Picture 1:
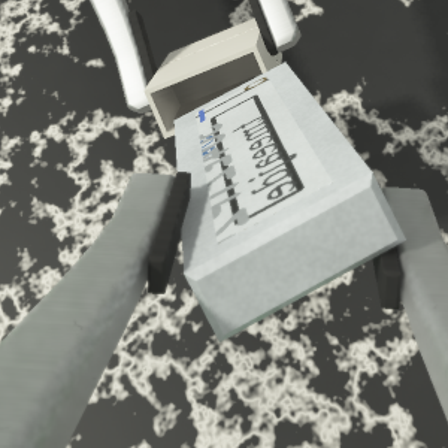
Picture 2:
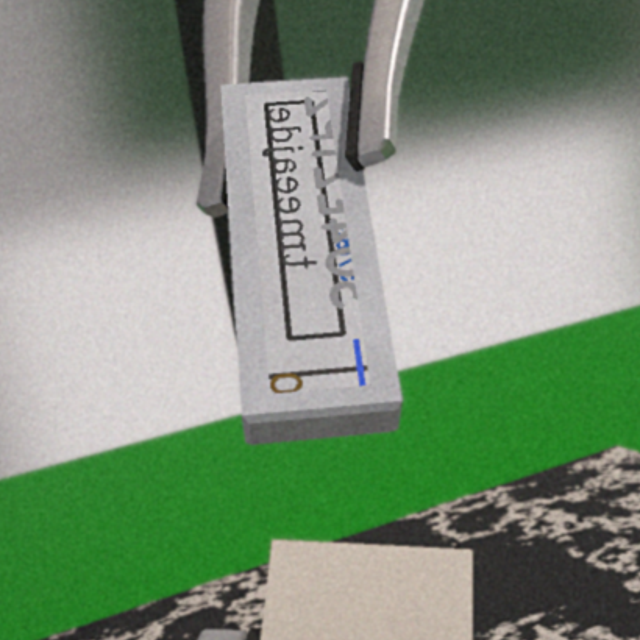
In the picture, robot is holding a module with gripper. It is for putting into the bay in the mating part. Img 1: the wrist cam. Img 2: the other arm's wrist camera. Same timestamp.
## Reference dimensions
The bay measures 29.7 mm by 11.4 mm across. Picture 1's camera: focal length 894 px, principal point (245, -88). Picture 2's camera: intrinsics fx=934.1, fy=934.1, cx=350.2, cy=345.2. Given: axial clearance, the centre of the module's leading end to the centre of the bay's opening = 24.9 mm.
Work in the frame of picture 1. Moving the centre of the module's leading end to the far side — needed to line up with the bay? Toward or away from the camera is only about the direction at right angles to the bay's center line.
Yes
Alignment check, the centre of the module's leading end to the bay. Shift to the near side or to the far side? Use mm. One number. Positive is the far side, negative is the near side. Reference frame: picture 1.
6.1
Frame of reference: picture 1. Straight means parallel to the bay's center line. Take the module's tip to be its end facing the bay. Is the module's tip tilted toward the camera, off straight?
No.
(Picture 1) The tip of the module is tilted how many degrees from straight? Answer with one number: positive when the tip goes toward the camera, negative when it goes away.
-7°
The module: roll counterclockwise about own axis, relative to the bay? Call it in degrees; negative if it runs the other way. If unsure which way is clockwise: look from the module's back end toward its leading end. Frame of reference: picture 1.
4
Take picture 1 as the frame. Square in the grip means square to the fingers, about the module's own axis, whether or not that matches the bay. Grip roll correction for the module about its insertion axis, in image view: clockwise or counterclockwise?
clockwise
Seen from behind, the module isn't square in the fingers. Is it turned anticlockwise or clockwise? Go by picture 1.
anticlockwise
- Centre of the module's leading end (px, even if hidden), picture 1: (239, 110)
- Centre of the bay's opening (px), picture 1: (209, 92)
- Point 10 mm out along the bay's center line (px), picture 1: (205, 103)
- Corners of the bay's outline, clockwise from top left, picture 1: (150, 93), (253, 51), (270, 91), (167, 132)
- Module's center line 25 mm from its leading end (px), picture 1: (250, 138)
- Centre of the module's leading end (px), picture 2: (323, 427)
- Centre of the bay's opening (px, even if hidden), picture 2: (372, 559)
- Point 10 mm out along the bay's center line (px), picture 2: (375, 503)
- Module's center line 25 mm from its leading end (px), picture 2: (310, 316)
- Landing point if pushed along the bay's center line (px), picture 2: (311, 558)
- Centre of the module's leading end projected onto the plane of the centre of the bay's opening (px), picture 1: (247, 81)
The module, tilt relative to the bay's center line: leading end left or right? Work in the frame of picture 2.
Right
